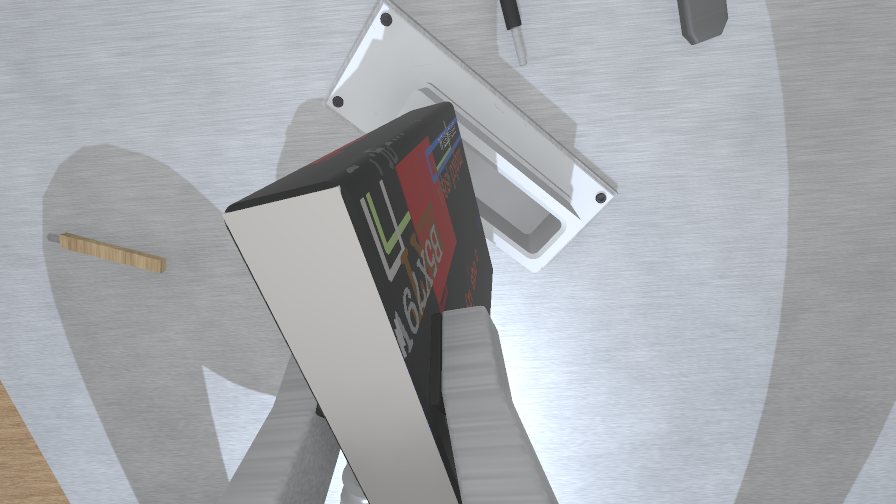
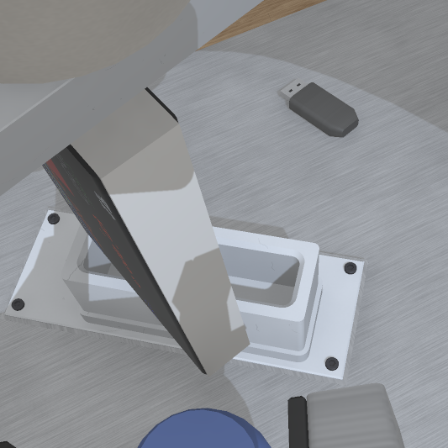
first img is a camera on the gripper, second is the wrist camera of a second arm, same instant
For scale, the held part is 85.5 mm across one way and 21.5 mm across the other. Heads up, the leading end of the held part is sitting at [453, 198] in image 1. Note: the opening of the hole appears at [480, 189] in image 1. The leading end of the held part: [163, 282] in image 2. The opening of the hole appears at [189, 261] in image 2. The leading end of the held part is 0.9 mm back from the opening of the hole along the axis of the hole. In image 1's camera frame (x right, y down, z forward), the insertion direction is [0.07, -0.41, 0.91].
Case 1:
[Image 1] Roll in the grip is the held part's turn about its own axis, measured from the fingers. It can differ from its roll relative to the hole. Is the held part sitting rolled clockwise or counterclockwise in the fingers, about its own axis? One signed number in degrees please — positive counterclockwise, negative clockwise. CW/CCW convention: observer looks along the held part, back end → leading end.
-1

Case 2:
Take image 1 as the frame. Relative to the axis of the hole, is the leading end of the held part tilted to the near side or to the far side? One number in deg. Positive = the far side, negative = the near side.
-1

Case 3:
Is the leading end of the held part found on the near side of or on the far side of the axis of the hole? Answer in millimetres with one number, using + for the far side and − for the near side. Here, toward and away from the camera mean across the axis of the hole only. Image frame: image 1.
+6.0

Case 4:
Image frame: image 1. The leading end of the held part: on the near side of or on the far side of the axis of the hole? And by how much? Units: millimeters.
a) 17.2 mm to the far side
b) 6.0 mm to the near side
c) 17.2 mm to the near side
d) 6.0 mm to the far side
d

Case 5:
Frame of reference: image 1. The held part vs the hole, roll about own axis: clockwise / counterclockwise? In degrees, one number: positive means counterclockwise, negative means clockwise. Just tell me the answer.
-38

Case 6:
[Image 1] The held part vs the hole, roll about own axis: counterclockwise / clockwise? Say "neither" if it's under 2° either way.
Clockwise

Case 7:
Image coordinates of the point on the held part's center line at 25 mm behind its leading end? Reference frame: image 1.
[445, 217]

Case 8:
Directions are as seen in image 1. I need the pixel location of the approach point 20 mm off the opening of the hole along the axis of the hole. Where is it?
[480, 201]

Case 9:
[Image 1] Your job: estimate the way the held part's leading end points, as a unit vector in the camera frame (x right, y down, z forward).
[0.12, -0.43, 0.90]

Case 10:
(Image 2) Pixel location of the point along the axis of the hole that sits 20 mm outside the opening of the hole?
[181, 234]

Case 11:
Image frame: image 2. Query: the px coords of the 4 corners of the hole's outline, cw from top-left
[96, 221], [301, 255], [289, 304], [79, 267]

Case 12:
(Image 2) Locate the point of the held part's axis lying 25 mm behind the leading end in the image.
[147, 252]

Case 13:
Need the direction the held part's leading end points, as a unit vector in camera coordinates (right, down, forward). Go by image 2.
[0.10, 0.40, 0.91]

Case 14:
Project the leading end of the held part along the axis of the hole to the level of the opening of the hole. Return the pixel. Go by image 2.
[163, 283]

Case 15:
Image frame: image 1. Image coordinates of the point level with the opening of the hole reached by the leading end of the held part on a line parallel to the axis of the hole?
[453, 198]

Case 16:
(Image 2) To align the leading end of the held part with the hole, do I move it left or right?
Right
